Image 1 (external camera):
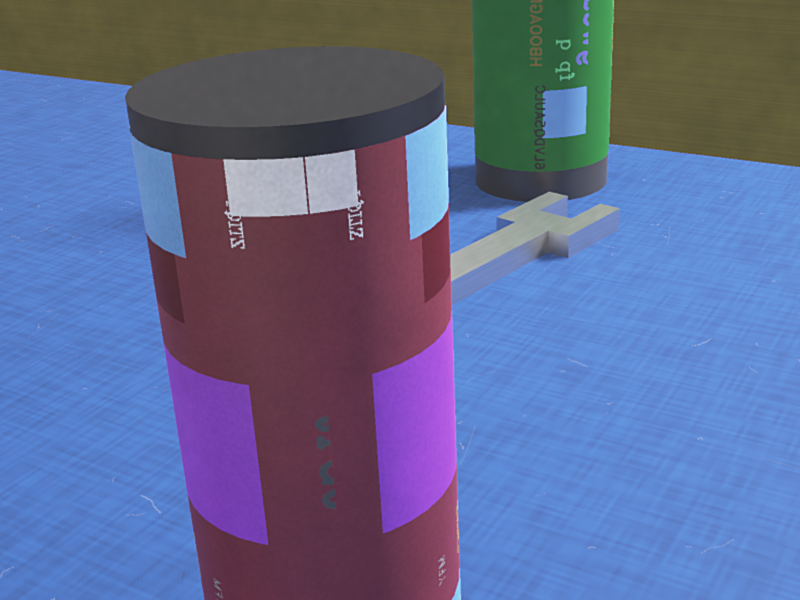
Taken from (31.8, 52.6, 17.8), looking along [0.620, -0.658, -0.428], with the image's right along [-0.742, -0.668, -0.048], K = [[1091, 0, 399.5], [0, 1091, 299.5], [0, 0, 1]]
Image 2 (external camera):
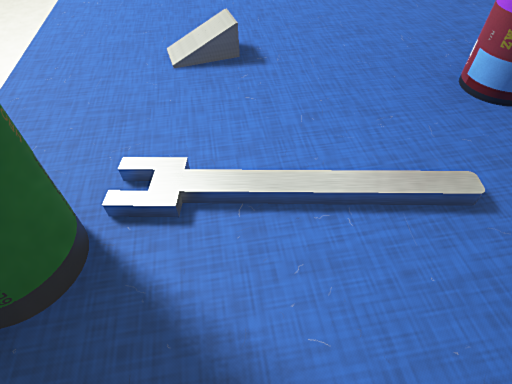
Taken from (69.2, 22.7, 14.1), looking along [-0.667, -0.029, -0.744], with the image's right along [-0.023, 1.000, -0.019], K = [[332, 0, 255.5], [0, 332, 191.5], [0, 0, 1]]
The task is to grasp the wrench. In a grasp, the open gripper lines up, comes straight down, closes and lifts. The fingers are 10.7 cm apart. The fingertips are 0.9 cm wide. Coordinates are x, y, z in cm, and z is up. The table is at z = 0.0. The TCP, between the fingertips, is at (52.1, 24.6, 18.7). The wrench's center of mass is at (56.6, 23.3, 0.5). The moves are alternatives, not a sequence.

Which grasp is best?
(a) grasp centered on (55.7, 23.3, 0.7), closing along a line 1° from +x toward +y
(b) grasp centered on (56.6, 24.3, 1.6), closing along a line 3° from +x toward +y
(a)

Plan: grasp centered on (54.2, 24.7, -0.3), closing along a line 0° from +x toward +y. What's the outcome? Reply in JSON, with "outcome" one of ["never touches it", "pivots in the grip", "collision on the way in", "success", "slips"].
{"outcome": "collision on the way in"}

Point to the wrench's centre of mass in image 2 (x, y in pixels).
(276, 186)

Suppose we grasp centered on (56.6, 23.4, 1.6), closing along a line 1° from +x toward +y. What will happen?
The fingers miss it, and close on air.
